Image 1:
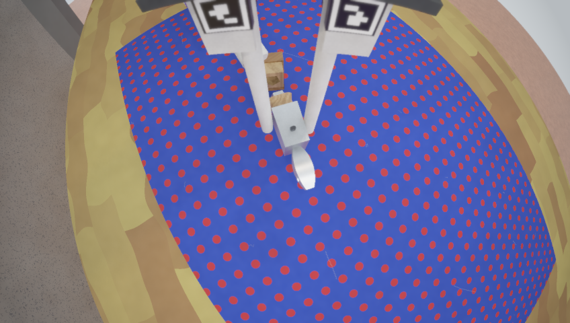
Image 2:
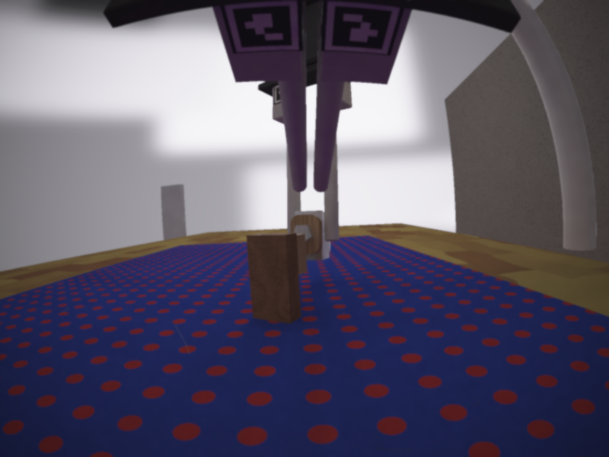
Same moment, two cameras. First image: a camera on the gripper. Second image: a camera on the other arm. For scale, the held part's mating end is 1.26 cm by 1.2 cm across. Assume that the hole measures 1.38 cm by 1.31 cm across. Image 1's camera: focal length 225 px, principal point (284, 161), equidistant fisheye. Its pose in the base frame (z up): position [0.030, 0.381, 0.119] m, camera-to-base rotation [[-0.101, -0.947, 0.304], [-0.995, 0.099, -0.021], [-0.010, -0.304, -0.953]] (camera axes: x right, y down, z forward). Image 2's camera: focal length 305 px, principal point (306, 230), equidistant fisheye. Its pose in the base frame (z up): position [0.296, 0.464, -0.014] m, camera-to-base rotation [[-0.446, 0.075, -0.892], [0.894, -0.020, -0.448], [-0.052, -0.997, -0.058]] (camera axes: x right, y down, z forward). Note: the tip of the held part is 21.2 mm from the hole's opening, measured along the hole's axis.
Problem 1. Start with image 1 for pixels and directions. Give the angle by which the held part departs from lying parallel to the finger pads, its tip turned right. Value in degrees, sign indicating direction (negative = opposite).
-19

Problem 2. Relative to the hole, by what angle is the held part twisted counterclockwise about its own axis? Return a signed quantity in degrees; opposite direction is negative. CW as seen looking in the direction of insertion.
0

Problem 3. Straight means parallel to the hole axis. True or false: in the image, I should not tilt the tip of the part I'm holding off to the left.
True

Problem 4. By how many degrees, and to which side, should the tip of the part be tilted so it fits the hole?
12° to the right

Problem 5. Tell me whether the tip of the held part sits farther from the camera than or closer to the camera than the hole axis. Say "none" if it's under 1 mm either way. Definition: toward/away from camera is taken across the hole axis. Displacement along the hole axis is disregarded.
Closer

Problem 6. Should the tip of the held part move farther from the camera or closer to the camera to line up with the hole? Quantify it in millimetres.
Farther, 8.6 mm

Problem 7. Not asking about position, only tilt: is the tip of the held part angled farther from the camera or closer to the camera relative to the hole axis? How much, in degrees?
Closer, 9°

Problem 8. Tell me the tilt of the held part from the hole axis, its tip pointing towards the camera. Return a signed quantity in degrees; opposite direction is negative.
+9

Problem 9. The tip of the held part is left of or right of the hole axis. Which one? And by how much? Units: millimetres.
Right, 3.3 mm
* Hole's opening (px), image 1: (272, 80)
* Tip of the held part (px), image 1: (277, 94)
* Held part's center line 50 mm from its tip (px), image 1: (298, 154)
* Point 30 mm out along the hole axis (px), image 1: (274, 110)
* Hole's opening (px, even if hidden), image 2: (290, 252)
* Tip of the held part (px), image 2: (301, 233)
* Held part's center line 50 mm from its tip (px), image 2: (319, 237)
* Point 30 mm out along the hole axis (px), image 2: (313, 245)
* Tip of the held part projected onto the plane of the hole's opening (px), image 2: (284, 236)
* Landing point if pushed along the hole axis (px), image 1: (275, 74)
